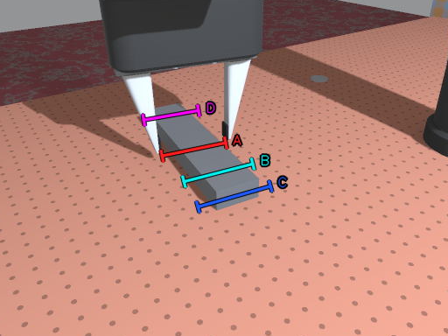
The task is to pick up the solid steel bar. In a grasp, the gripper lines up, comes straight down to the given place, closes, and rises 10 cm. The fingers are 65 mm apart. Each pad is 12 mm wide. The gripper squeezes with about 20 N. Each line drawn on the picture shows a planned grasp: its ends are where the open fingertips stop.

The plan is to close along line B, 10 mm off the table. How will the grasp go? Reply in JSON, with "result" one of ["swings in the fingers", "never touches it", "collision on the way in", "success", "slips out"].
{"result": "swings in the fingers"}
